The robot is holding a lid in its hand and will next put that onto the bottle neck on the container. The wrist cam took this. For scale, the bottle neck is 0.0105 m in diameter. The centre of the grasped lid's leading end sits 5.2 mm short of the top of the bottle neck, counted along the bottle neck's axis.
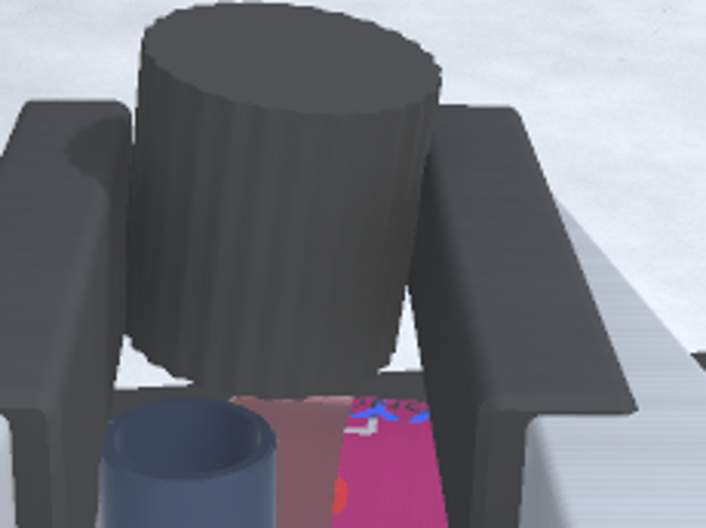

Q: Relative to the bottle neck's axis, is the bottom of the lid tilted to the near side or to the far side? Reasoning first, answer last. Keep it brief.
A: If it were straight, the lid would be seen about 65° from end-on
It's seen about 60° from end-on
Its tail end leans 65 - 60 = 5° to the near side, so its bottom points to the far side
Final answer: far side
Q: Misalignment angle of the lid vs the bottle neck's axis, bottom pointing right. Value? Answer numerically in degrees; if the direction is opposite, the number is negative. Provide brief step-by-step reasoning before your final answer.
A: Bottom at [258, 325]
10 mm back along its center line: [278, 174]
If it were straight, that would be at [259, 167]
The difference has a component of 18.2 px right
At about 17.51 px/mm, that's 18.2 / 17.51 = 1.0 mm
Its tail end leans asin(1.0 / 10) = 6° that way, so its bottom points left
Final answer: -6
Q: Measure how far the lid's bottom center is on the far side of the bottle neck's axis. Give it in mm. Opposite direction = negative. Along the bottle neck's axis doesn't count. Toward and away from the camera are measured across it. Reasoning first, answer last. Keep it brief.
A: Bottom at [258, 325], bottle neck at [187, 437]
Gap along the axis ≈ 5.2 mm
Pushed straight on, it lands at [258, 402]
Its miss has a component of 33.8 px to the far side
Scale that way ≈ 7.97 px/mm
Offset = 33.8 / 7.97 = 4.2 mm
Final answer: +4.2
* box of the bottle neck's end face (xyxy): [98, 395, 276, 482]
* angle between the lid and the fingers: 86°
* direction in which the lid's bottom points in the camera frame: [-0.14, 0.86, 0.49]
